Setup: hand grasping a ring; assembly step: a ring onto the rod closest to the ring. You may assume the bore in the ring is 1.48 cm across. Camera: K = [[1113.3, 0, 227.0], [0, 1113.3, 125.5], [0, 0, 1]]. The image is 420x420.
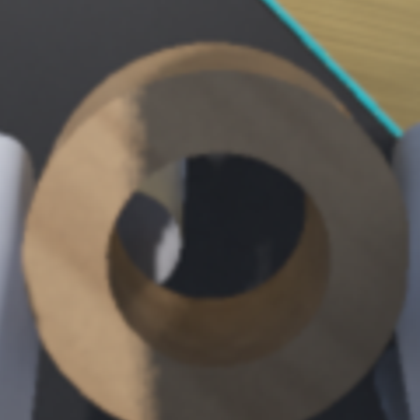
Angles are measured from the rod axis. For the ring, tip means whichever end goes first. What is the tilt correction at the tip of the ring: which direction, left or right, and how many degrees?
Right, 2°
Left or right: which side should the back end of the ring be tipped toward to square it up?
Left
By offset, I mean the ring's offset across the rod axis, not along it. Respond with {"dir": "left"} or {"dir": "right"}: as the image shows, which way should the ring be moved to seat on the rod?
{"dir": "left"}
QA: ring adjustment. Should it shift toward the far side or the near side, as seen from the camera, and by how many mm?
Far side, 4 mm
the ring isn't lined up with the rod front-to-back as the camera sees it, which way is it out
forward, toward the camera
